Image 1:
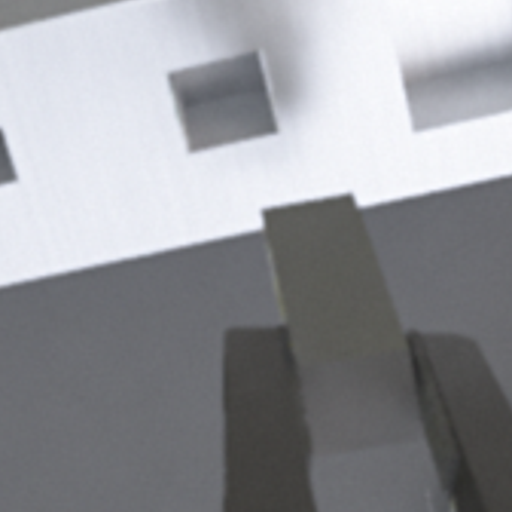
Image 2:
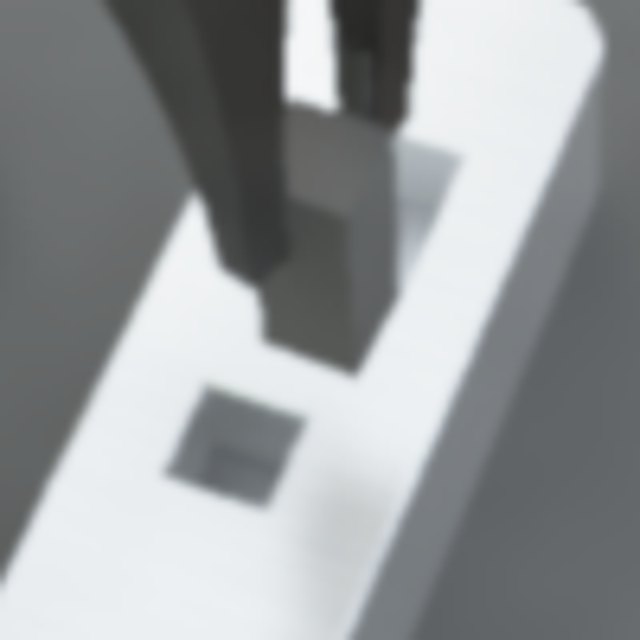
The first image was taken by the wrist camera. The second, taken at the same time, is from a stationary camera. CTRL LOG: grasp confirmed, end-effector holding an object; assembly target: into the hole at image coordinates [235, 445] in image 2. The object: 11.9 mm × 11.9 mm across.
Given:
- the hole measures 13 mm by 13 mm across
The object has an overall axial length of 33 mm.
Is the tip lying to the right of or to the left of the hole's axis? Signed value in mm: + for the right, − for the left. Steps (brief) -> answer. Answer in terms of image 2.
Tip at (331, 320), hole at (235, 445)
Gap along the axis ≈ 22.2 mm
Pushed straight in, it lands at (339, 418)
Its miss has a component of 106.4 px to the right
Scale that way ≈ 8.64 px/mm
Offset = 106.4 / 8.64 = 12.3 mm
Final answer: +12.3
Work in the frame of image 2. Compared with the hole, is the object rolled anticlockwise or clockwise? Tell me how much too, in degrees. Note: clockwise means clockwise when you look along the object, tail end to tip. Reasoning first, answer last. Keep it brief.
Across its tip, its midline runs from (284, 301) to (379, 338)
Matched to the hole, that would run from (282, 304) to (380, 336)
So it's rolled about 3° clockwise
Final answer: 3 degrees clockwise
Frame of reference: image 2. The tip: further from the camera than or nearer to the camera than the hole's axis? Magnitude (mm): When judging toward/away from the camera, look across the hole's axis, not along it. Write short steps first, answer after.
Image 2: tip at (331, 320), hole at (235, 445)
Image 1: tip at (313, 240), hole at (223, 104)
Let g be the gap along the axis, d the offset away from image 2's camera, and s the offset to the right in image 2
s ≈ 12.3 mm
In image 2 it looks 12.3 mm out along the axis: 0.49 g + 0.87 d - 0.02 s = 12.3
In image 1 it looks 18.6 mm out along the axis: 0.46 g - 0.46 d + 0.76 s = 18.6
Solving: g = 22.1 mm, d = 2.0 mm
Final answer: 2.0 mm further
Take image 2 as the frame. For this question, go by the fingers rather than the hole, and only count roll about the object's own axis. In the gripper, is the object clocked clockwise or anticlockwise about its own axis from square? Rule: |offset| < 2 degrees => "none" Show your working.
Across its tip, its midline runs from (284, 301) to (379, 338)
Square in the fingers, that would run from (290, 292) to (373, 347)
So it's rolled about 13° anticlockwise
Final answer: anticlockwise
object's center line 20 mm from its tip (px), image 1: (340, 333)
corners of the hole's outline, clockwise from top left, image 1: (166, 74), (259, 52), (279, 134), (189, 155)
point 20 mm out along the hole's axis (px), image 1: (236, 177)
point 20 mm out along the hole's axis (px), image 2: (224, 357)
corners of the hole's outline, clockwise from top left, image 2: (205, 381), (308, 415), (265, 510), (161, 474)
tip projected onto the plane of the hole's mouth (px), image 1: (291, 155)
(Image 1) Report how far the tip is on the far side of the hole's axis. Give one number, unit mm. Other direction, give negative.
+9.8
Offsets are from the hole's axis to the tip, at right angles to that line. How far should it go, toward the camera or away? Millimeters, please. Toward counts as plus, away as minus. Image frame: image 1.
+9.8 mm
